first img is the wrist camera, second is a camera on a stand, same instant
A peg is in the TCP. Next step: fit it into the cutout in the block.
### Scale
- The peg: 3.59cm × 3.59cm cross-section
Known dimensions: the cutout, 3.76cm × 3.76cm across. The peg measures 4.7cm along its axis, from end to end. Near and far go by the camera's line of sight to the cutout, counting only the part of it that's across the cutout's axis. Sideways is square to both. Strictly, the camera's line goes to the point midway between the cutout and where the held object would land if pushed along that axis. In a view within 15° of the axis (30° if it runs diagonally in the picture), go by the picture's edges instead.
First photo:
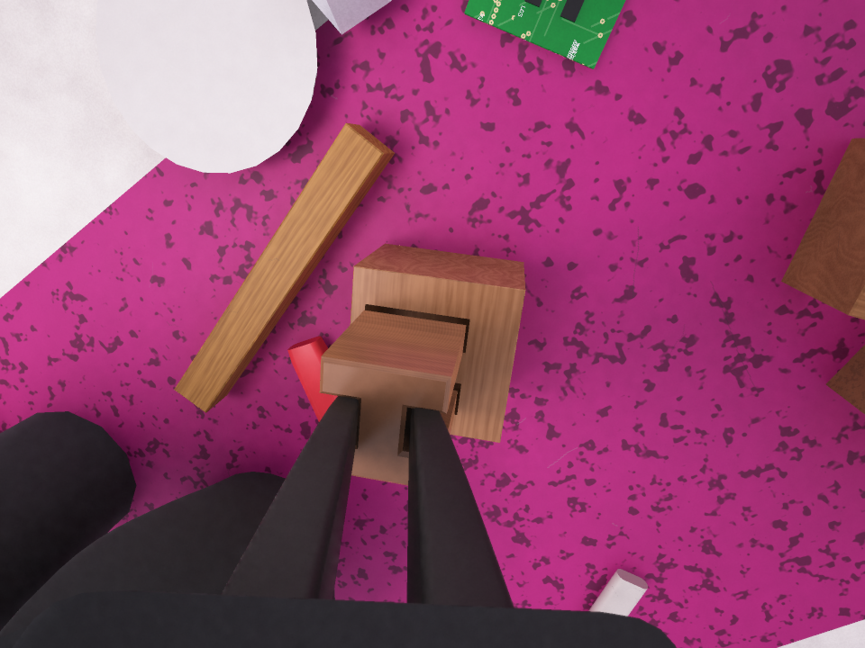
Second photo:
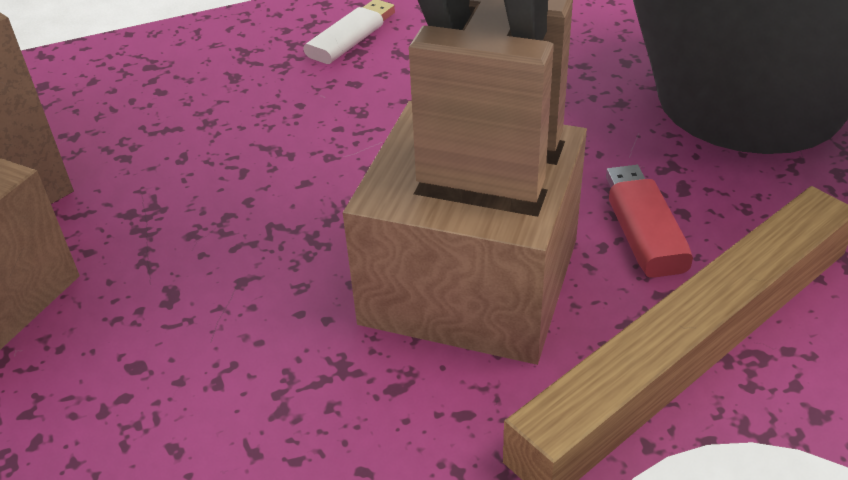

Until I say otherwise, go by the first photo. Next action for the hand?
It's lined up and straight, so slide it straight in.
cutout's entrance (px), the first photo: (412, 360)
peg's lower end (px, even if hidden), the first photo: (410, 363)
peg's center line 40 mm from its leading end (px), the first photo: (385, 415)
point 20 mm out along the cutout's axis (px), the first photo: (401, 382)
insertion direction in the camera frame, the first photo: [0.14, -0.30, 0.94]
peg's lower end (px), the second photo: (491, 158)
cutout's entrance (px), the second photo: (491, 166)
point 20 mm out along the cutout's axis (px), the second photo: (492, 112)
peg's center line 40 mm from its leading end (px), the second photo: (493, 40)
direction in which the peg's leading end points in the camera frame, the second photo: [0.04, 0.74, 0.67]
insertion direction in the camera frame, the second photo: [0.04, 0.74, 0.67]
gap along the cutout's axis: 3.3 mm
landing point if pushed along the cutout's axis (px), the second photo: (491, 166)
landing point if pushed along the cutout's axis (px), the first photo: (412, 360)
